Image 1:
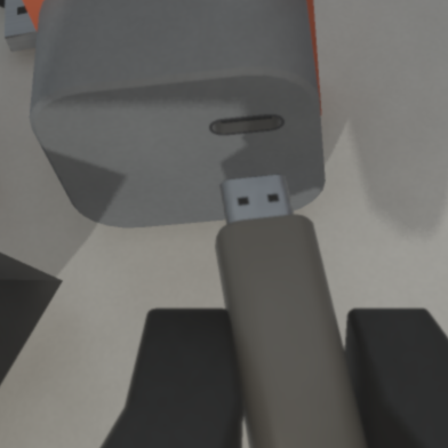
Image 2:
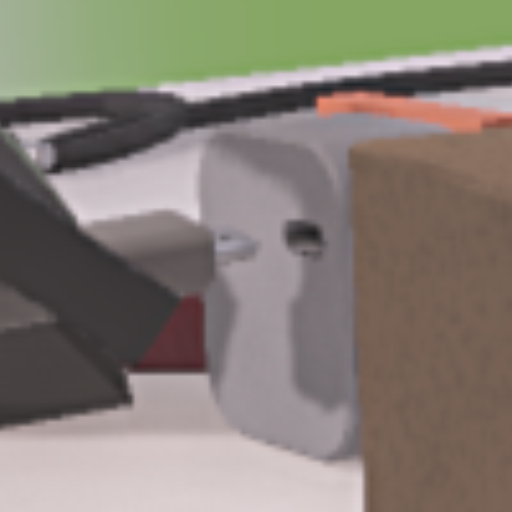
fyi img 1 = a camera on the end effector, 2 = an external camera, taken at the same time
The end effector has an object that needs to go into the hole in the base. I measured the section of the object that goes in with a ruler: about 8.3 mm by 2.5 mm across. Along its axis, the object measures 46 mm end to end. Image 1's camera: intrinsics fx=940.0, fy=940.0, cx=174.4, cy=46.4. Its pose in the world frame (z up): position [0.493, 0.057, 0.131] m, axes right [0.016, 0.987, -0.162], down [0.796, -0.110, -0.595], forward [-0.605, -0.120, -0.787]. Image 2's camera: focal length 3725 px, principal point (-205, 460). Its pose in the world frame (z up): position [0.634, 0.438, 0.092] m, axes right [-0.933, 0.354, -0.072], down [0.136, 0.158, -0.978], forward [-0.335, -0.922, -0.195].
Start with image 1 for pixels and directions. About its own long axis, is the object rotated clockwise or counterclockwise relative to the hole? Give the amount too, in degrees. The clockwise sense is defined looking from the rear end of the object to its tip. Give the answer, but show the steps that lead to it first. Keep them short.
Across its tip, its midline runs from (219, 183) to (284, 176)
Matched to the hole, that would run from (219, 186) to (285, 174)
So it's rolled about 11° clockwise
=> Clockwise, 11°
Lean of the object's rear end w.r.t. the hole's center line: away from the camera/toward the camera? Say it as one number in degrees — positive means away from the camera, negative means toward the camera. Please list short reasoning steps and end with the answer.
If it were straight, the object would be seen about 61° from end-on
It's seen about 62° from end-on
Its rear end leans 62 - 61 = 1° away from the camera, so its tip points toward the camera
=> 1
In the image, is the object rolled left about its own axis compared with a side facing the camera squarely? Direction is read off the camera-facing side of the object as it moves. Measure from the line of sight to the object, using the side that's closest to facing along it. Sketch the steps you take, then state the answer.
Across its tip, its midline runs from (219, 183) to (284, 176)
Square to the camera, that would run from (219, 186) to (285, 174)
So it's rolled about 11° right
=> No
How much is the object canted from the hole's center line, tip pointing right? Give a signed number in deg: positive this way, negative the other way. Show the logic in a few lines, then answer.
Tip at (252, 180)
30 mm back along its center line: (304, 432)
If it were straight, that would be at (271, 435)
The difference has a component of 33.2 px right
At about 9.66 px/mm, that's 33.2 / 9.66 = 3.4 mm
Its rear end leans asin(3.4 / 30) = 7° that way, so its tip points left
=> -7
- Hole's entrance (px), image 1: (246, 124)
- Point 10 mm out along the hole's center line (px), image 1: (251, 193)
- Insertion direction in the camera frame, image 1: [-0.02, -0.80, 0.60]
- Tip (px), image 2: (239, 240)
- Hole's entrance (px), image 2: (303, 238)
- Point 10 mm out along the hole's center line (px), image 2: (227, 248)
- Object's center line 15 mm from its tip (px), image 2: (130, 259)
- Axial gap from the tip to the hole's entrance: 8.6 mm
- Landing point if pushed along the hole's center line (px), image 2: (304, 232)
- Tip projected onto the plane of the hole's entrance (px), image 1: (247, 121)
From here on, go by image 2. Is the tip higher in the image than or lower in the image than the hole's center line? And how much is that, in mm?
Higher, 0.7 mm
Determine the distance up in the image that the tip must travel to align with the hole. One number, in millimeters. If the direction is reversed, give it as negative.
-0.7
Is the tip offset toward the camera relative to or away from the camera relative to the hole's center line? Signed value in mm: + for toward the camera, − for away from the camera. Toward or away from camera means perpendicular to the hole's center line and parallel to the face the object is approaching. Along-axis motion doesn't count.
0.4
